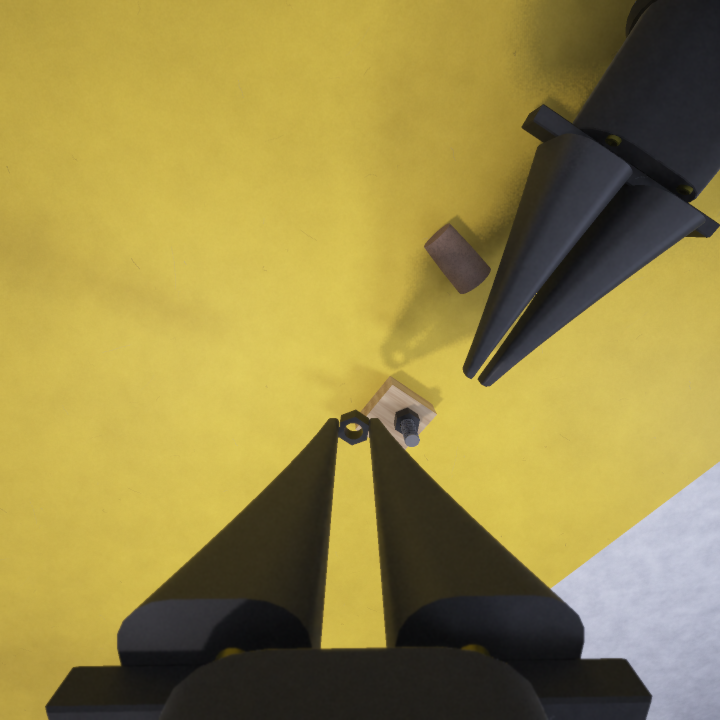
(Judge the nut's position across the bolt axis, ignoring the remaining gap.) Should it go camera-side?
No.
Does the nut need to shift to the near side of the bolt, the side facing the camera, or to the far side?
far
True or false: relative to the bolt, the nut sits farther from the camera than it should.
False
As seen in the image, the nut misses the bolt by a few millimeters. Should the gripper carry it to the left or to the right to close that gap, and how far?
To the right, 26.1 mm
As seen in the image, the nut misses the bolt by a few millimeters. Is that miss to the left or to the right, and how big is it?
To the left, 26.1 mm
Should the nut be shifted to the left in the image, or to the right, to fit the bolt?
It should be shifted to the right.
